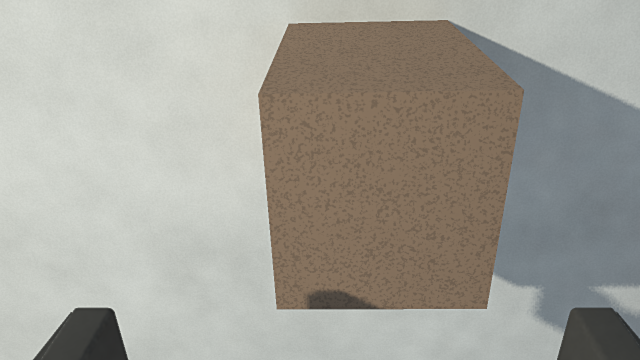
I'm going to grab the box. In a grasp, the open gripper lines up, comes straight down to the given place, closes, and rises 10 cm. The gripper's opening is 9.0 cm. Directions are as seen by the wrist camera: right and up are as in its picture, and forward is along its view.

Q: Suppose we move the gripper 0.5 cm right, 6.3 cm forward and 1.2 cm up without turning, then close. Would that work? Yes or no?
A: Yes

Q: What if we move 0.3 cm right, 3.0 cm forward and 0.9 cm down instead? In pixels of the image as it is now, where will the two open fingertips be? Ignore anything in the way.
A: (182, 344) and (516, 344)

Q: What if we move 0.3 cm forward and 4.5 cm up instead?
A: (131, 135) and (552, 130)
